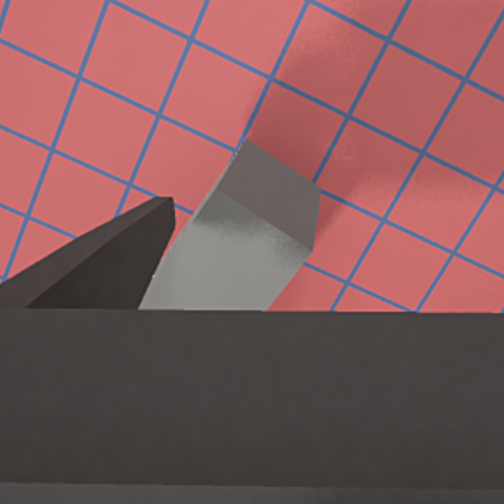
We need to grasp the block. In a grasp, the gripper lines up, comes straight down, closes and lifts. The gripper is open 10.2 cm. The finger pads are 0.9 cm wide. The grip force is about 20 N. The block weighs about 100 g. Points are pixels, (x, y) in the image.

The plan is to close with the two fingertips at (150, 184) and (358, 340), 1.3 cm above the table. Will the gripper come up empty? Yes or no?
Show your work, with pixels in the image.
Way in: clear.
The fingers overlap it by 3.5 cm from their tips.
Width at the pads: 3.5 cm
Once gripped, the pads press on it head-on.
Weight: about 100 g
Center of mass: (224, 258), 0.1 cm horizontally from the middle of where it's gripped
The pads can hold that.
Answer: No
